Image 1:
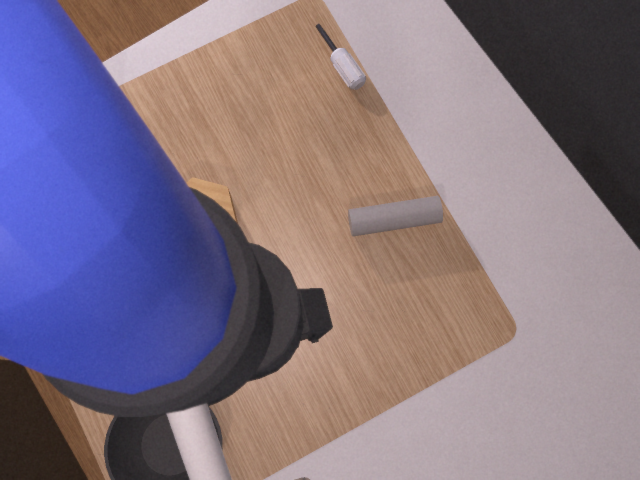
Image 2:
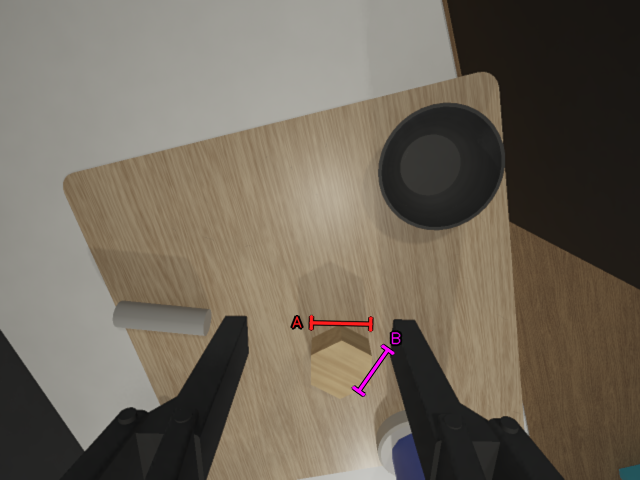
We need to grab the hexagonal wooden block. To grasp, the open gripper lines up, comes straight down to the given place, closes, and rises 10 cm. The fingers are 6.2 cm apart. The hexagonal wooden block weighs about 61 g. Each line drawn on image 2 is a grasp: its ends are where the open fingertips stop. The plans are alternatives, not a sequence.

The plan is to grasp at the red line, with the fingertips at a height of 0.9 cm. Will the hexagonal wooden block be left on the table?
Yes.

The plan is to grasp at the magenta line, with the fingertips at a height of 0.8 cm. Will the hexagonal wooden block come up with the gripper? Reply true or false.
false
